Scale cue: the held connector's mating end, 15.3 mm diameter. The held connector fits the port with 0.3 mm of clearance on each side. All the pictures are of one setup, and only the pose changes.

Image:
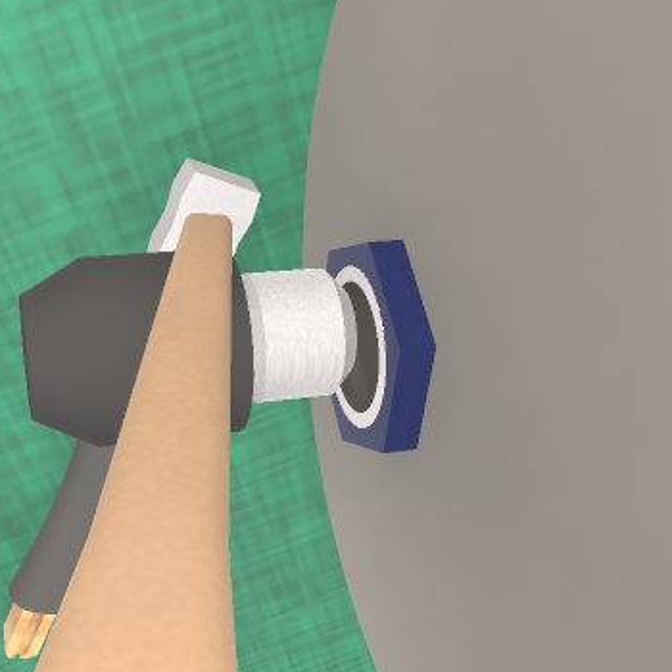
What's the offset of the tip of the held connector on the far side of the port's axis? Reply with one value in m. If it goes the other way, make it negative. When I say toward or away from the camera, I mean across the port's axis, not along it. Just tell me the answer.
0.0011
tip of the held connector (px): (341, 330)
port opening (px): (354, 347)
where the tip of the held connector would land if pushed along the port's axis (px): (349, 329)

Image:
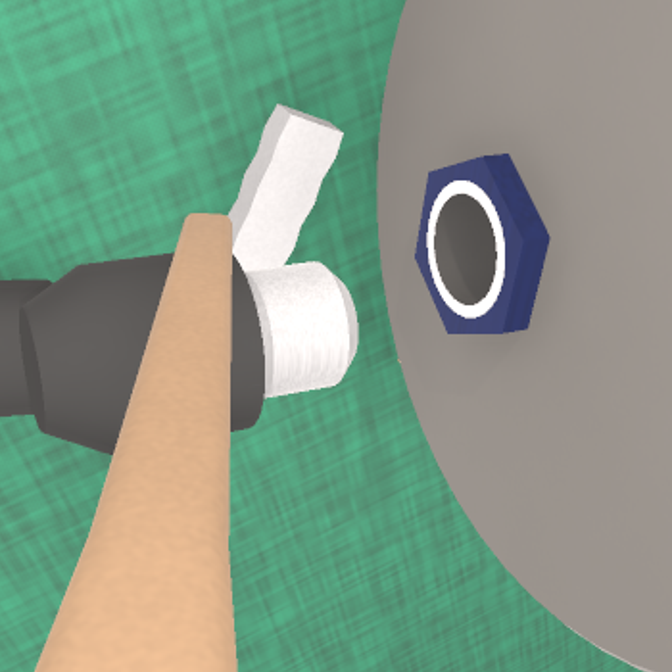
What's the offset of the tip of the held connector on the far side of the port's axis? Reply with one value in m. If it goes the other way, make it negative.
-0.0125
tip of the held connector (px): (338, 321)
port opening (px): (464, 250)
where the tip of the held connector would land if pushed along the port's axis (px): (522, 292)

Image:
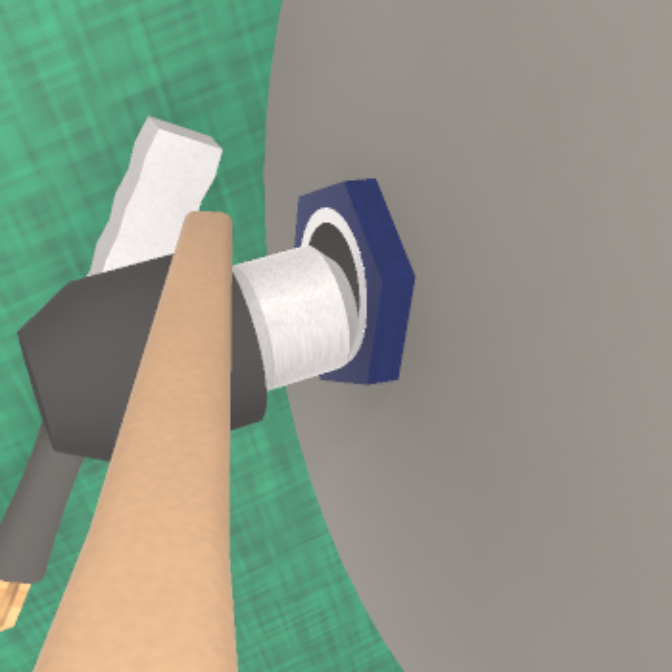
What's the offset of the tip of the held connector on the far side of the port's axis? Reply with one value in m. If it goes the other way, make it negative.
-0.0040
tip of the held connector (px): (339, 302)
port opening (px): (331, 286)
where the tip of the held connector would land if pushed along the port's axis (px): (346, 301)

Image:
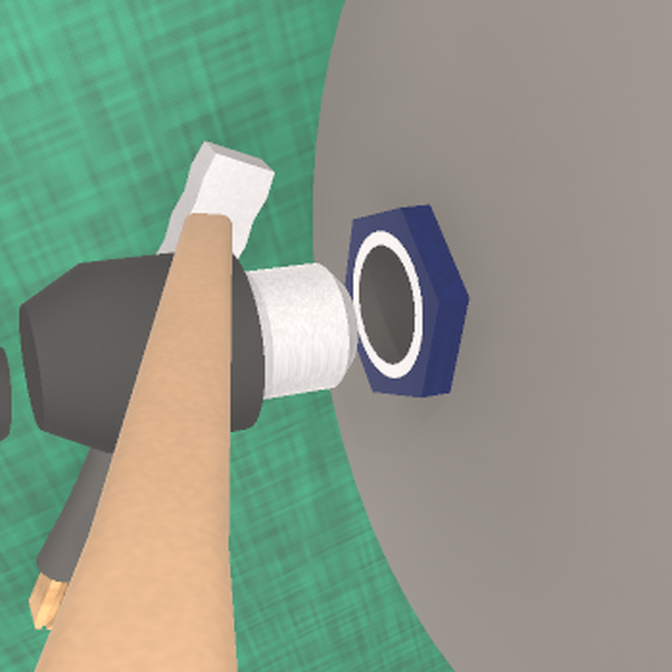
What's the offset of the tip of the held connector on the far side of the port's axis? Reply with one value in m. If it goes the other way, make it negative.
-0.0076
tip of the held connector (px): (338, 323)
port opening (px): (385, 305)
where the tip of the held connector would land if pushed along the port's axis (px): (414, 312)

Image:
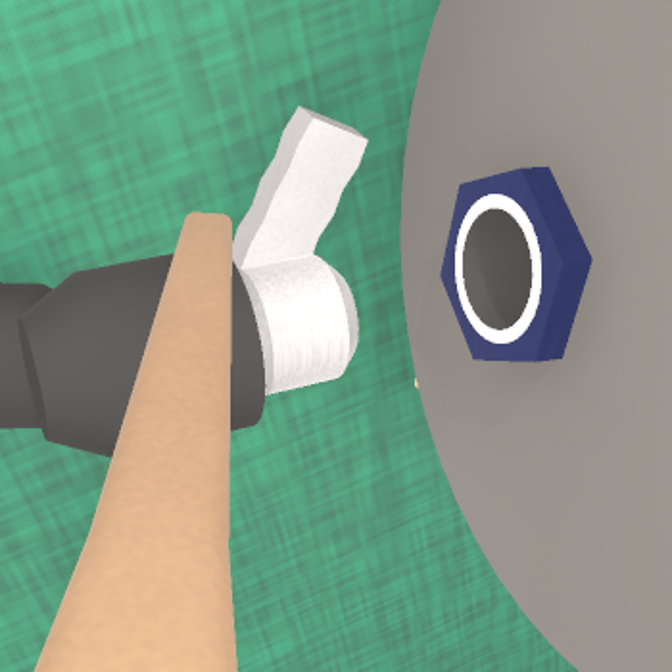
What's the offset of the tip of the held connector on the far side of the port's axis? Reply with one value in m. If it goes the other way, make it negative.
-0.0018
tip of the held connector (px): (339, 313)
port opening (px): (495, 269)
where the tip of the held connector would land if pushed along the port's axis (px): (505, 295)

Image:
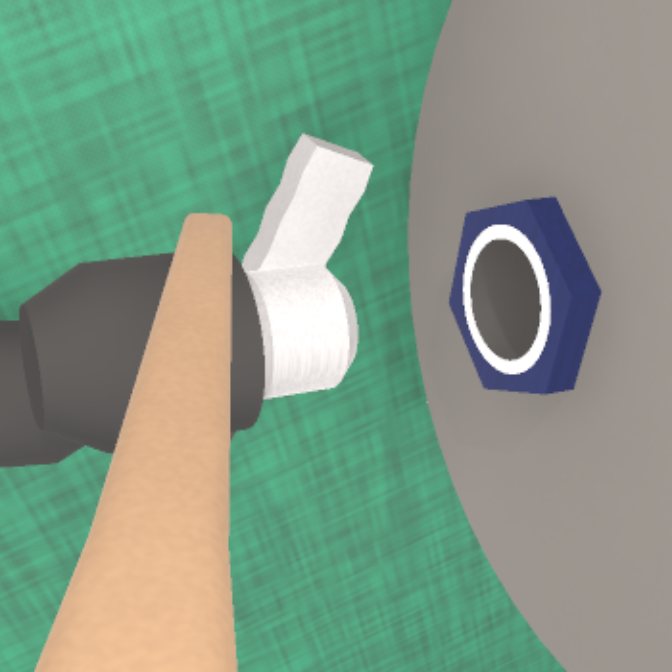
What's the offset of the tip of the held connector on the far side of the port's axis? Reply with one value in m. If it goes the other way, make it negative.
0.0000
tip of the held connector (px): (338, 323)
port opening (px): (504, 299)
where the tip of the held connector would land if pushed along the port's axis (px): (504, 299)

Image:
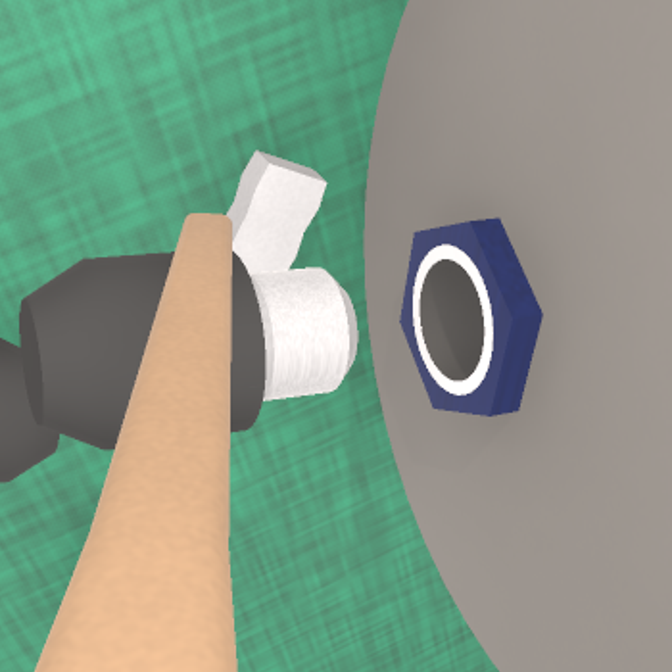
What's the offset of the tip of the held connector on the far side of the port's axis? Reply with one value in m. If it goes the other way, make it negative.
-0.0013
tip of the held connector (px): (337, 328)
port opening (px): (450, 320)
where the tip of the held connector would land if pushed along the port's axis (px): (454, 311)

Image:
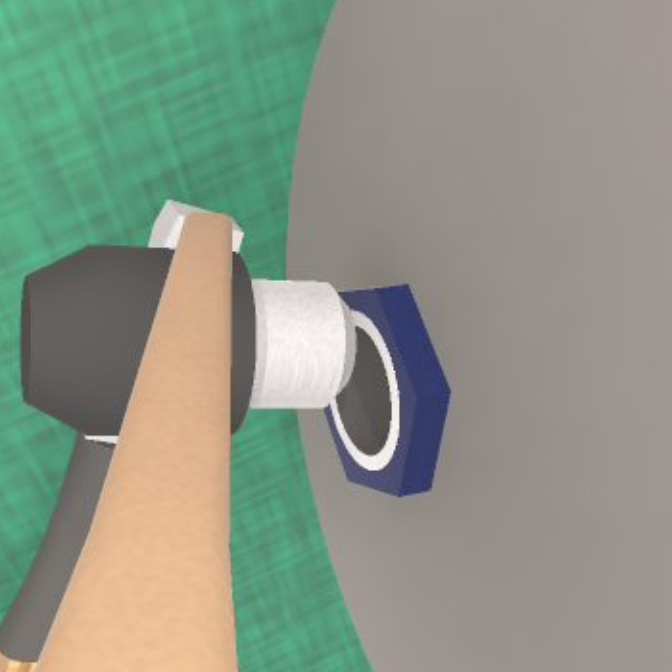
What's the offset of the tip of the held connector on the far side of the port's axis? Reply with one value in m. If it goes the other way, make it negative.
0.0020
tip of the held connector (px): (338, 345)
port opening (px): (360, 390)
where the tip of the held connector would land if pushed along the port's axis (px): (346, 344)
